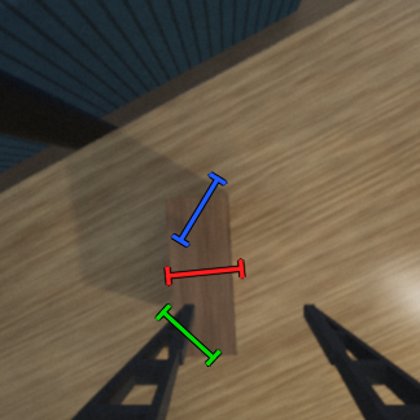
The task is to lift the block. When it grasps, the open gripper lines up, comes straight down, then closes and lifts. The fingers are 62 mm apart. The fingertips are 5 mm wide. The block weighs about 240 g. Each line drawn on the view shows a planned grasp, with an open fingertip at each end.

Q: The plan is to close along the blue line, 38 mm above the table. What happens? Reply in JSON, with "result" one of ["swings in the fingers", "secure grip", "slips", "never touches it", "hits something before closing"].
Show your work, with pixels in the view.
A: Open fingertips: [180, 240] and [217, 178]
Way in: a finger hits the block at [173, 257].
Answer: {"result": "hits something before closing"}
